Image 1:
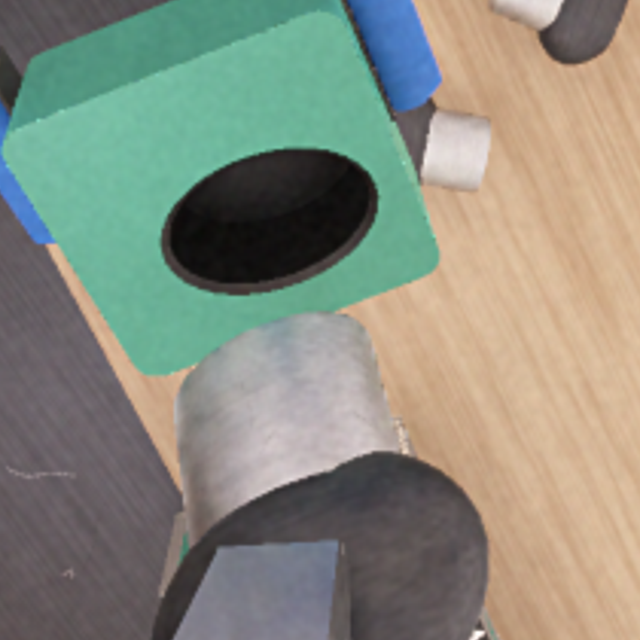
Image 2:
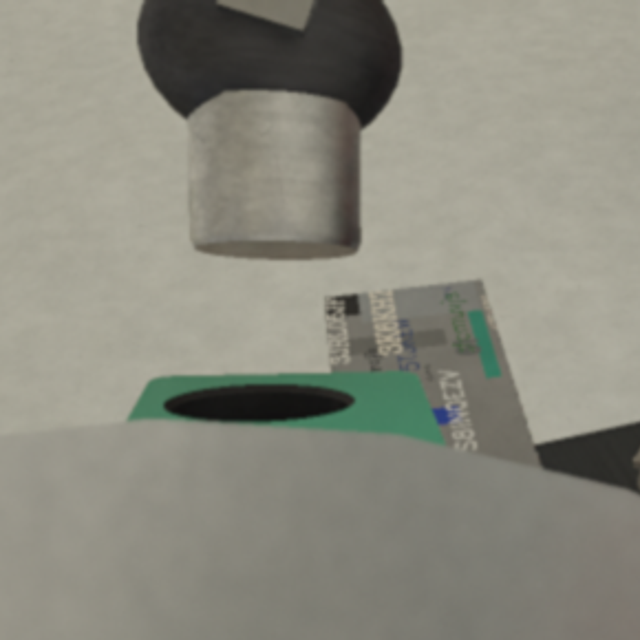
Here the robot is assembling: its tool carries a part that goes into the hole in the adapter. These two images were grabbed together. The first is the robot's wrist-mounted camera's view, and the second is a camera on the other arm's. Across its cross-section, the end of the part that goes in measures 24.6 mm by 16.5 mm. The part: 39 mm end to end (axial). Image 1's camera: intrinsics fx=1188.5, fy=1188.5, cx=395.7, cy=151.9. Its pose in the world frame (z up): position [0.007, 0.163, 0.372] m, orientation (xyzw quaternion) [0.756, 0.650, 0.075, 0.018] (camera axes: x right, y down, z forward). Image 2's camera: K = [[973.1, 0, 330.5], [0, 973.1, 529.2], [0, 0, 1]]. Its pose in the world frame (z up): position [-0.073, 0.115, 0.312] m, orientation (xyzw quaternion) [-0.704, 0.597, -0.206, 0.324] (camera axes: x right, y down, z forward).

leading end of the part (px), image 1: (270, 369)
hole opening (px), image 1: (270, 223)
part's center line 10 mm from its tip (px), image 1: (284, 447)
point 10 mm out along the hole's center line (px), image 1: (274, 269)
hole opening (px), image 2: (259, 402)
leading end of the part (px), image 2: (277, 250)
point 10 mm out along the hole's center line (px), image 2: (256, 333)
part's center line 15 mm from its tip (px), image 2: (275, 140)
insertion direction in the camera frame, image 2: [0.01, 0.91, 0.40]
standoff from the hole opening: 20 mm
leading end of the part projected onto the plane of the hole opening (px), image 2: (282, 391)
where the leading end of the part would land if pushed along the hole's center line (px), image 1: (262, 265)
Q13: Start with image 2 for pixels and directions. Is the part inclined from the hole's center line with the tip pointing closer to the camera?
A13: yes
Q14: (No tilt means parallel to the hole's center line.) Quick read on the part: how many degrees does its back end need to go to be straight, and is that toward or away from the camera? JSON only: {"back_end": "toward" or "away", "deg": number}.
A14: {"back_end": "toward", "deg": 17.5}
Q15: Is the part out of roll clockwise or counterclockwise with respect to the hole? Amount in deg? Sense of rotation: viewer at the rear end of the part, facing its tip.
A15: 16.2° counterclockwise
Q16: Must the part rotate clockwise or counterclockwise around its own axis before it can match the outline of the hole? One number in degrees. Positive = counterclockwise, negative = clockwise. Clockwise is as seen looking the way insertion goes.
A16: -16.2
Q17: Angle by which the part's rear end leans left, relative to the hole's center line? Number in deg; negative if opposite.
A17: -1.4
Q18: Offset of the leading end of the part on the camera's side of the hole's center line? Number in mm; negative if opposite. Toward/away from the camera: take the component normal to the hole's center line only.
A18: -5
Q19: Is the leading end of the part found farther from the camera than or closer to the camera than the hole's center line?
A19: farther
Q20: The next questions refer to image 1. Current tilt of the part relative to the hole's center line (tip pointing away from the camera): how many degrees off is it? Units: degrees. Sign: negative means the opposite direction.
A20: -16.8
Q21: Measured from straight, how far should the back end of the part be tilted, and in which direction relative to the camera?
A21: 16.8°, toward the camera
